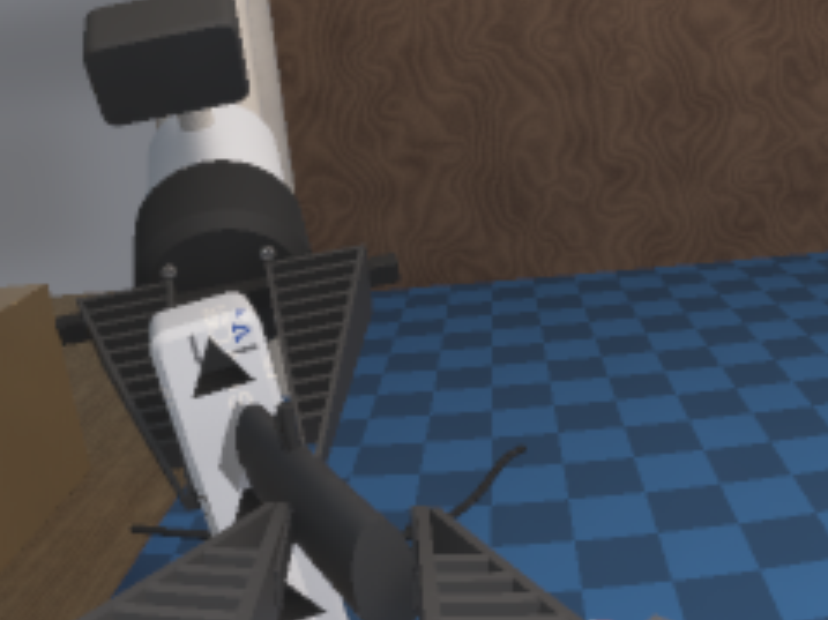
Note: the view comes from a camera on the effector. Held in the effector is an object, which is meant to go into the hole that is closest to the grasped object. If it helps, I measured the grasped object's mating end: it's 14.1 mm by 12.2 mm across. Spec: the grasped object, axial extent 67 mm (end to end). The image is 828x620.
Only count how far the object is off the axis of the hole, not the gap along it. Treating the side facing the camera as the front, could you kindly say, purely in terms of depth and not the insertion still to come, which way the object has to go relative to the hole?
Toward the back
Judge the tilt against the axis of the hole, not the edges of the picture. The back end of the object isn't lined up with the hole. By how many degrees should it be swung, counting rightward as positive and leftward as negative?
-10°
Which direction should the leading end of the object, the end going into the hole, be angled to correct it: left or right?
right
